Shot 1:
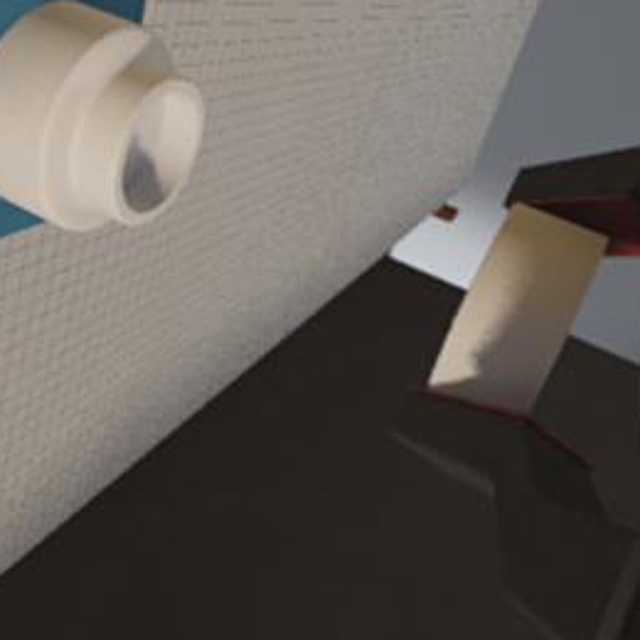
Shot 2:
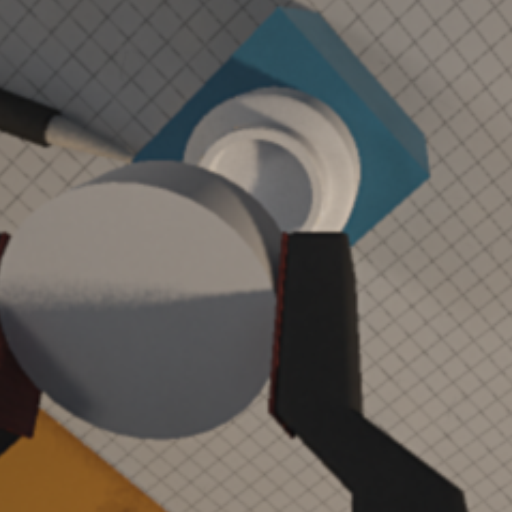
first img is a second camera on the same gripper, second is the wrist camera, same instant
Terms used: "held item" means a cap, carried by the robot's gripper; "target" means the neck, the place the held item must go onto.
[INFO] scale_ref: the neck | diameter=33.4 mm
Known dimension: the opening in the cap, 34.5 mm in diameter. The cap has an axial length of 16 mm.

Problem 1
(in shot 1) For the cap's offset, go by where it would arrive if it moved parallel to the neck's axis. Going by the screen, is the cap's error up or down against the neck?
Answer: The error is down on the screen.

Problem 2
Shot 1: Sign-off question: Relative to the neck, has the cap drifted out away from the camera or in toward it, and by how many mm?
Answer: Out away from the camera, 1 mm
